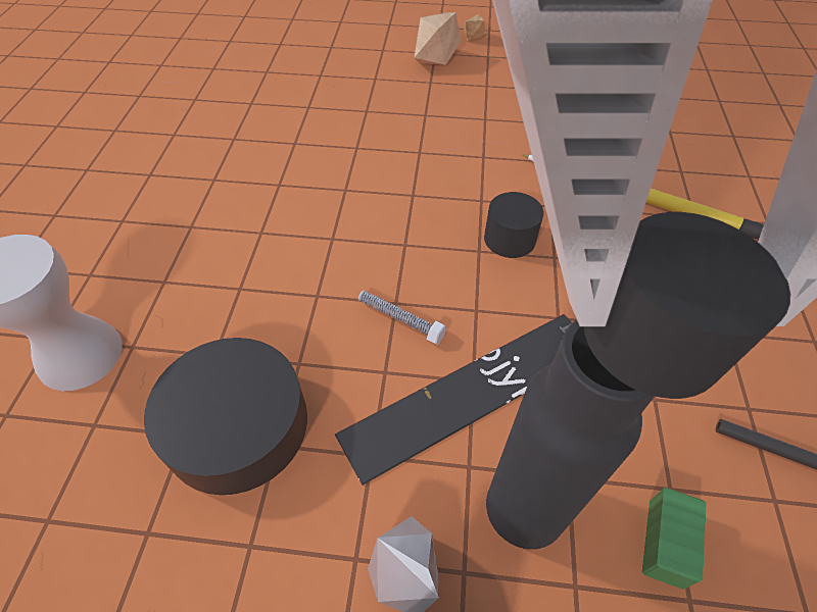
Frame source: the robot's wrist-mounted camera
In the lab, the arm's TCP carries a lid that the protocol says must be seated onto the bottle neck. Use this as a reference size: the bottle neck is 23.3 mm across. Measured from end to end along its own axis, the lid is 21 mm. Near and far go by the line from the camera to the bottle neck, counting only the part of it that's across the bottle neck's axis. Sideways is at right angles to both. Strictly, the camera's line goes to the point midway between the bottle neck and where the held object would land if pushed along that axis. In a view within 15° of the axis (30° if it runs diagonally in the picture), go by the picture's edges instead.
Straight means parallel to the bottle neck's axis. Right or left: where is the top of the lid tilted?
right
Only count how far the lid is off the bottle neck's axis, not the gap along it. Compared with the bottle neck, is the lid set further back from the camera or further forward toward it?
Further forward
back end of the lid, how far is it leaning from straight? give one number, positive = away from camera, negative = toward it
+2°
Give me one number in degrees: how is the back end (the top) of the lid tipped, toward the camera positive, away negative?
-2°
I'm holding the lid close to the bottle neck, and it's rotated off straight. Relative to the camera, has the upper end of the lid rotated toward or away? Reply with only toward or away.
away
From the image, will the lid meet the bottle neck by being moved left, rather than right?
Yes
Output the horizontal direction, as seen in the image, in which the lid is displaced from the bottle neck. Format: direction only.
right
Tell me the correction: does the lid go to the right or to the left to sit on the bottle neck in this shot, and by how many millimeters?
To the left, 5 millimeters
